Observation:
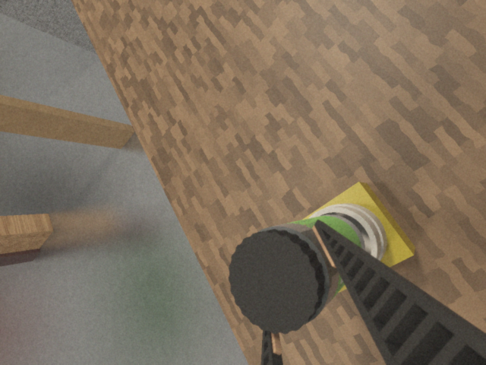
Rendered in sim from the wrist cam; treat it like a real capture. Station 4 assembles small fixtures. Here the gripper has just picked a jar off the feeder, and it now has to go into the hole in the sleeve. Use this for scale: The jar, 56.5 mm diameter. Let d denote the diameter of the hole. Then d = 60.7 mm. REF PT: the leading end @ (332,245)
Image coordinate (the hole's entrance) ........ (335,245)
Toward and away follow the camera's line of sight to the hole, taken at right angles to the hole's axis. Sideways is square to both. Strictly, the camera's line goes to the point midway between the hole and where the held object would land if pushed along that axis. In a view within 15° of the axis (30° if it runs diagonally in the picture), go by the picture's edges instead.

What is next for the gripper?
It's lined up and straight, so slide it straight in.
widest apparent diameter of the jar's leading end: 62 px
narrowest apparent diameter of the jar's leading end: 55 px
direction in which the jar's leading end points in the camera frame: [0.53, 0.03, 0.85]
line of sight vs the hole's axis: 17°
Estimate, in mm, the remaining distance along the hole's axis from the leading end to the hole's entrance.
Unclear at this size: roughly 0 to 28 mm. A closer look would settle it.
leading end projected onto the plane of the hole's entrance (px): (334,244)
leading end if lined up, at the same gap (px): (333,246)
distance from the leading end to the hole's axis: 1.3 mm
